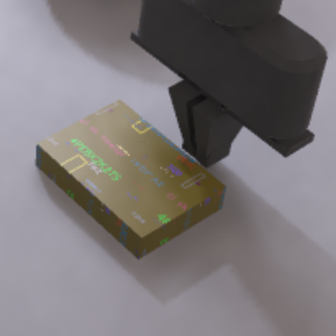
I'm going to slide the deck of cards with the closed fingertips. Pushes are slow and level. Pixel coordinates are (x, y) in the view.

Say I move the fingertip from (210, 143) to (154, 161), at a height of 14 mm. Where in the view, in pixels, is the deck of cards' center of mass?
(128, 175)

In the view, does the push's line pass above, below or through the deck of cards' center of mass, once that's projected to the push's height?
Through it

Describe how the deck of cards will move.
It slides along with almost no turn.
